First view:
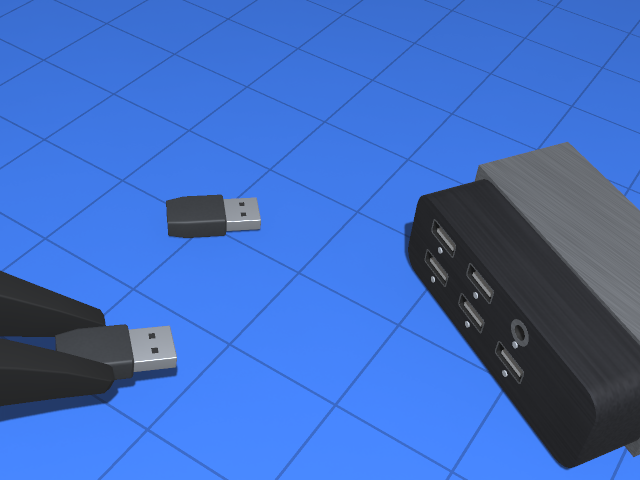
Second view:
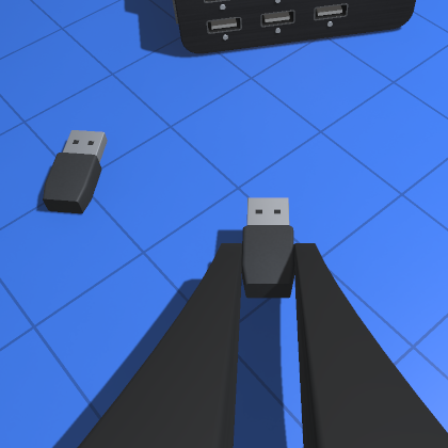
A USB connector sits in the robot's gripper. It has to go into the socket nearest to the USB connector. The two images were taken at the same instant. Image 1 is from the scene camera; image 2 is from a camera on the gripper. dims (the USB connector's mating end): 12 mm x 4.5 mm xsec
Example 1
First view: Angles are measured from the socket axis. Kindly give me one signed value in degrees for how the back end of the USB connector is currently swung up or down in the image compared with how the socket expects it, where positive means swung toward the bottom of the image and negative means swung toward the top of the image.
-11°
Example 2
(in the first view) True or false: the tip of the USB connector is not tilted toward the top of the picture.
True
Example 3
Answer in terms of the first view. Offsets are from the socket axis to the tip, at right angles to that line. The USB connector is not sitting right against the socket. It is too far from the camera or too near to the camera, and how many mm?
Too near to the camera, by 3.2 mm.
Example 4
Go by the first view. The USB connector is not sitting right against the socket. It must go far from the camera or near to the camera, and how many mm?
Far from the camera, by 3.2 mm.
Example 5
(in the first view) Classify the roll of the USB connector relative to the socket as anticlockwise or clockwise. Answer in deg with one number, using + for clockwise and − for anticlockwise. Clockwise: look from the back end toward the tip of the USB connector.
+2
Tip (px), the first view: (173, 346)
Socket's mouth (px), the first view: (436, 268)
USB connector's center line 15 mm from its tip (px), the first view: (119, 351)
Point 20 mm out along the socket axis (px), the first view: (382, 284)
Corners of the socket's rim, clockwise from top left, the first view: (427, 249), (447, 275), (444, 286), (425, 260)
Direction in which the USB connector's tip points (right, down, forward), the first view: [0.94, -0.07, 0.32]
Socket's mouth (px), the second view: (224, 25)
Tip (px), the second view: (268, 202)
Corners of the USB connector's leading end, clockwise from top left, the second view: (247, 197), (288, 197), (288, 207), (248, 207)
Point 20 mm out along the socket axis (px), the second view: (231, 59)
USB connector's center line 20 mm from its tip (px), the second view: (268, 256)
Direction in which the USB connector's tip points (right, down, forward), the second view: [0.00, -0.78, 0.63]
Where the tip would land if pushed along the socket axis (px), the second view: (227, 18)
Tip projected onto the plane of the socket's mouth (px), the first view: (440, 264)
